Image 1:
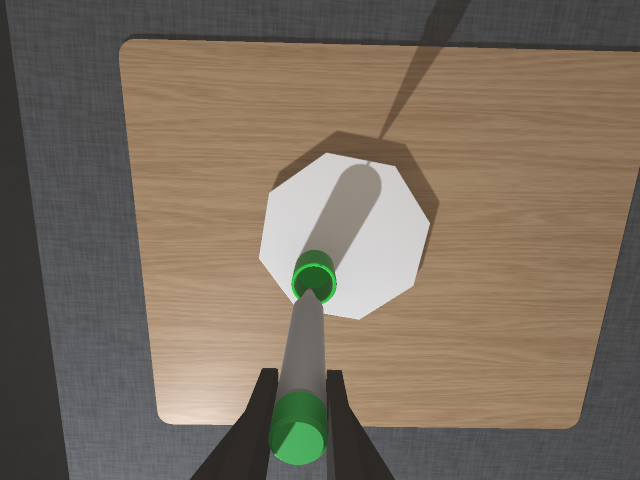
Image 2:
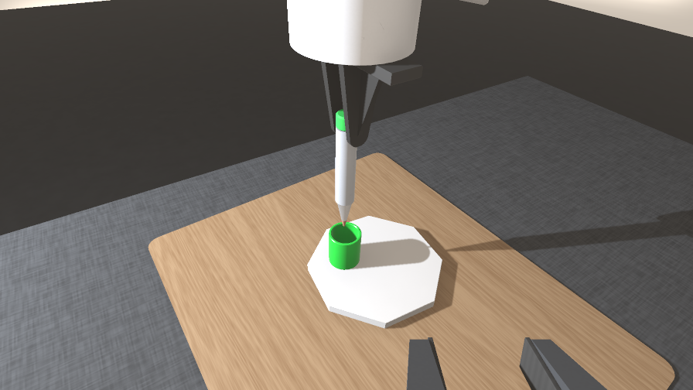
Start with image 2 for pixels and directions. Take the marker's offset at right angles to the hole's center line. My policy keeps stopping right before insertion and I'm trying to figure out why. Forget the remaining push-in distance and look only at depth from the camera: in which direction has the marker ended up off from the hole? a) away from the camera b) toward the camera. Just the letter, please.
a
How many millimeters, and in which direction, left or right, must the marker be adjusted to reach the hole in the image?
1 mm, right
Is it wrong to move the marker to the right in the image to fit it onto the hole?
No
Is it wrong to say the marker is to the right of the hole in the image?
Yes
